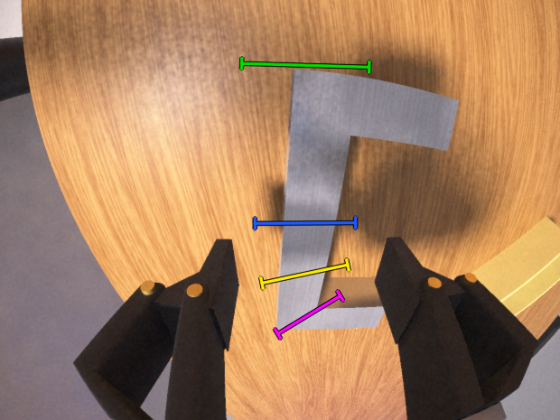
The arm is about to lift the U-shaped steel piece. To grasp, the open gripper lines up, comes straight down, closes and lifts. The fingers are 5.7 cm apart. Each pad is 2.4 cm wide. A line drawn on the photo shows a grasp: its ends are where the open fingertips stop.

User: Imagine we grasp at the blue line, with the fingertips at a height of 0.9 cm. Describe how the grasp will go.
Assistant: It's held firmly, and lifts cleanly.
